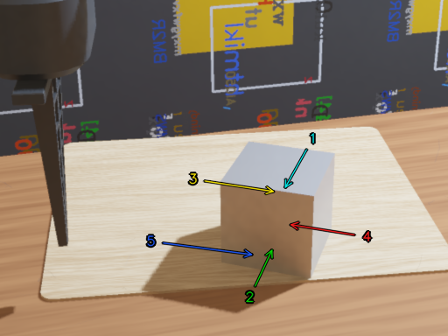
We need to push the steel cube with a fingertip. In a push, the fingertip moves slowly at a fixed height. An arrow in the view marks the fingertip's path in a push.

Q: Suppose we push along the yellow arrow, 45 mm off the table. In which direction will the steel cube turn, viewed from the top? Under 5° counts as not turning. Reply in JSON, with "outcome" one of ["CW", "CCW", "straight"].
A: {"outcome": "CCW"}
